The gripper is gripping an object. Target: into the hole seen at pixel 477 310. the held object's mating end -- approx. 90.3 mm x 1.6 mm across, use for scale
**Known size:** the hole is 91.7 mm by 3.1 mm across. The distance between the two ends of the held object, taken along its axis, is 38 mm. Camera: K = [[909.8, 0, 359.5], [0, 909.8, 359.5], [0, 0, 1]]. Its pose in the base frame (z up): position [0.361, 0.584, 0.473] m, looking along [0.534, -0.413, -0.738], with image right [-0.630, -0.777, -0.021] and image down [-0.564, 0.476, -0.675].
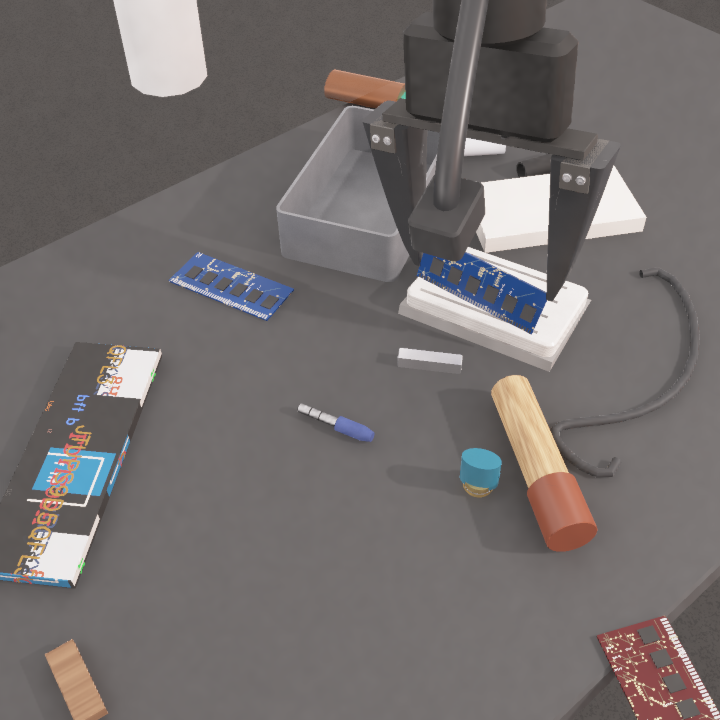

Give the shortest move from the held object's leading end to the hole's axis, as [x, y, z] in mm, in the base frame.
[4.1, -9.6, -1.0]
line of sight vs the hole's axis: 51°
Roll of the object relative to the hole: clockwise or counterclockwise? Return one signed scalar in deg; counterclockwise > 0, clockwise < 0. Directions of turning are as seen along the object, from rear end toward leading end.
1
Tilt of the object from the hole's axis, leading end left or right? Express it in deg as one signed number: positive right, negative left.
-9
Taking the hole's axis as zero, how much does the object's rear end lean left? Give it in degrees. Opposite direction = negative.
-9
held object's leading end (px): [473, 304]
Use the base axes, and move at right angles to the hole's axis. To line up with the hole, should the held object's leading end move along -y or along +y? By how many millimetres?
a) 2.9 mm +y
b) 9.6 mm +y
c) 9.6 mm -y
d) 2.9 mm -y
c
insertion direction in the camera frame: [-0.03, 0.73, 0.68]
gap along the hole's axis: 12.9 mm
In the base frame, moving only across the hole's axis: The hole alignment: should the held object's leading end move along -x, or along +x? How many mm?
+x, 4.1 mm
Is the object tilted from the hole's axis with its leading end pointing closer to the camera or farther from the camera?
farther
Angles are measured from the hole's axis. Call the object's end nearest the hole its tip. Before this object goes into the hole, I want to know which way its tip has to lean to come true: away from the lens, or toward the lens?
Toward the lens
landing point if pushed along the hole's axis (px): [471, 318]
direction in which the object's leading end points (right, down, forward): [-0.18, 0.67, 0.72]
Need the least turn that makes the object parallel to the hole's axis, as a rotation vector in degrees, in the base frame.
[-4, 9, 1]
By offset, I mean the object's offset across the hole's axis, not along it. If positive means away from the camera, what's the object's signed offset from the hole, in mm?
-10.0 mm
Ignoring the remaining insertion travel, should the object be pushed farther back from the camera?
Yes.
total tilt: 10°
